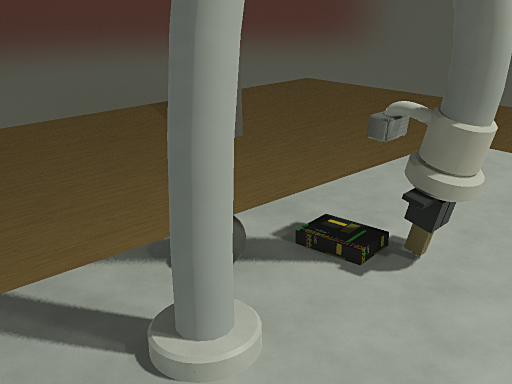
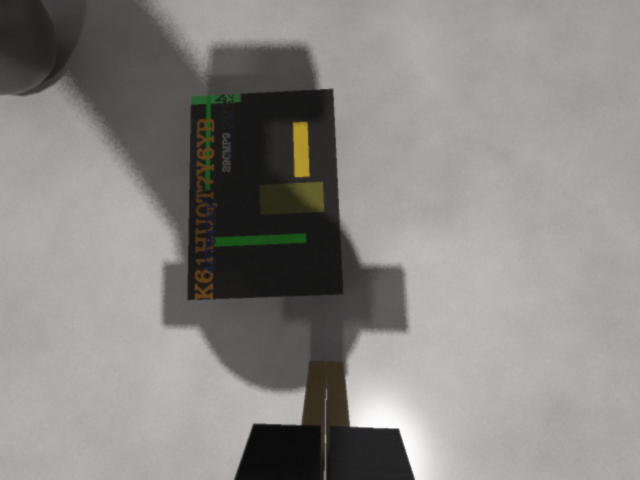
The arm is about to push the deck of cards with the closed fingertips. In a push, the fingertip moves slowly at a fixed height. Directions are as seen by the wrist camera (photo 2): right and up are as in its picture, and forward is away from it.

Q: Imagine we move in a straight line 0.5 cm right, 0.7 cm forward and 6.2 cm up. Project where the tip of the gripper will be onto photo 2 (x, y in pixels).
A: [336, 223]

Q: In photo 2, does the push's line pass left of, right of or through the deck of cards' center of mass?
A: Right of it

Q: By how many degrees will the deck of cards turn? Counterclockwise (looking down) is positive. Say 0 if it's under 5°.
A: 26

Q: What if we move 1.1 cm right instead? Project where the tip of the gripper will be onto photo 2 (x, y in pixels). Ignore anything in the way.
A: [354, 381]
